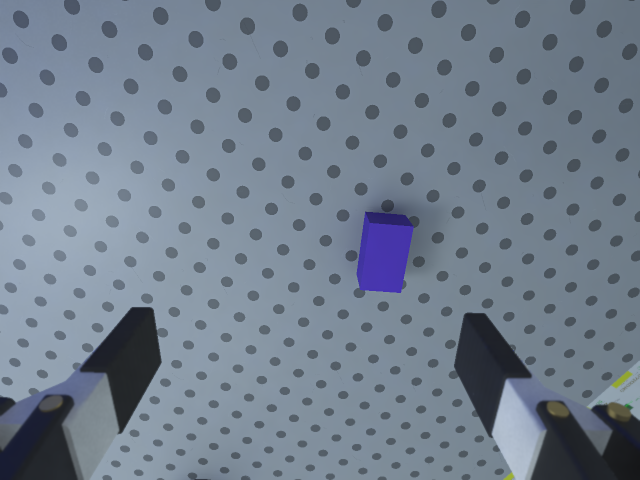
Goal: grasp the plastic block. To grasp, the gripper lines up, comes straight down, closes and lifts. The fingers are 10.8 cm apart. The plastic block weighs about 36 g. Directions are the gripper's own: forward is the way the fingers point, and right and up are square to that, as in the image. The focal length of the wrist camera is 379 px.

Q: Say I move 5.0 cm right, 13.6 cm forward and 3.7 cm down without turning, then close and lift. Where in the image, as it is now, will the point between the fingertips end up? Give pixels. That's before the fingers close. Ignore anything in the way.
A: [379, 267]

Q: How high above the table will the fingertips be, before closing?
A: 1.8 cm

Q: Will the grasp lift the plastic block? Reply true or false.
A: true

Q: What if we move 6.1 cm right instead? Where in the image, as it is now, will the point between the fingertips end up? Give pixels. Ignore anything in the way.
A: [477, 341]

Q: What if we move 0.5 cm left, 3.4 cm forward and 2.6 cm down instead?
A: [299, 340]

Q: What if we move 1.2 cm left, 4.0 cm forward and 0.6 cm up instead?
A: [284, 272]

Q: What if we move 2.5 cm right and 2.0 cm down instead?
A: [374, 383]
